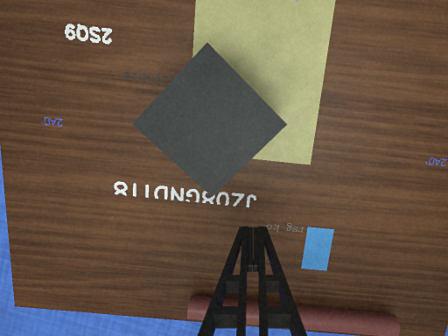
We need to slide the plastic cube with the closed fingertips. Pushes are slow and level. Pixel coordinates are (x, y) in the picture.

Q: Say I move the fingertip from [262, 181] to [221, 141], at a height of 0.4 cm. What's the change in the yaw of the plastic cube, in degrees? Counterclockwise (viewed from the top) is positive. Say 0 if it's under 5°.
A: -19
